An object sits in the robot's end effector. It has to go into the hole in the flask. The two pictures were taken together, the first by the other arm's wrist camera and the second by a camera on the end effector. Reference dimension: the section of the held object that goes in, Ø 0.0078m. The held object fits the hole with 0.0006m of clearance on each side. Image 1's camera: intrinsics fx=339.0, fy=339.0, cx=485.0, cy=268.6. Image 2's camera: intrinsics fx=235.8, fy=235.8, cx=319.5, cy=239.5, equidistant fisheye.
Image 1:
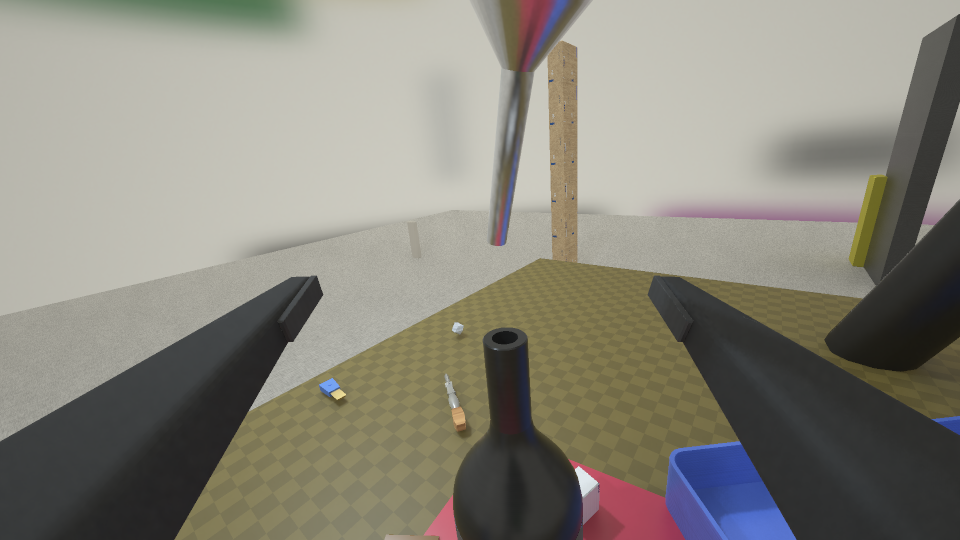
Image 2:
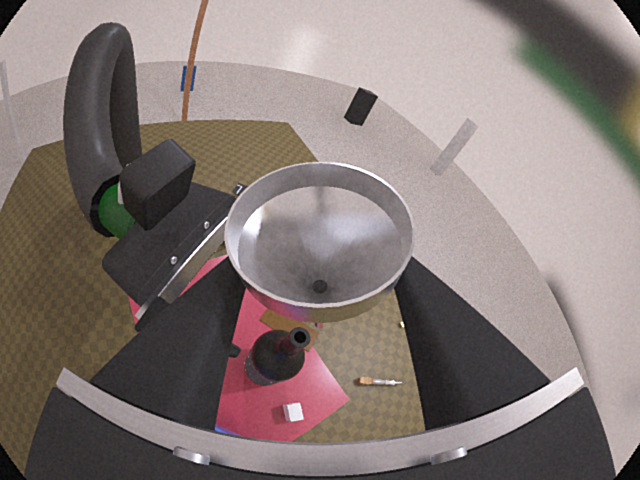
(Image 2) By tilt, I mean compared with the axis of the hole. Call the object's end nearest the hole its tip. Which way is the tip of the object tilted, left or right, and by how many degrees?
Right, 21.2 degrees
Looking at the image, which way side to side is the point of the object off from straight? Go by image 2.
Right
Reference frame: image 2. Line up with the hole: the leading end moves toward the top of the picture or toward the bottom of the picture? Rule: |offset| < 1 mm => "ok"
ok
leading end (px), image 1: (496, 240)
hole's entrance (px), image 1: (504, 337)
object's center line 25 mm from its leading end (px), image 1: (506, 162)
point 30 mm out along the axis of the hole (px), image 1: (498, 252)
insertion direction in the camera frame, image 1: [0.08, 0.95, 0.31]
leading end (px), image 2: (319, 323)
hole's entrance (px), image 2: (300, 337)
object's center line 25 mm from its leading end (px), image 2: (319, 307)
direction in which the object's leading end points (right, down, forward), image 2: [0.00, 0.62, 0.79]
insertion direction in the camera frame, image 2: [-0.36, 0.60, 0.71]
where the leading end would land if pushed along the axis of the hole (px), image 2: (302, 337)
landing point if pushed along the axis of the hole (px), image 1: (503, 335)
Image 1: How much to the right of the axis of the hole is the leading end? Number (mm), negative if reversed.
0
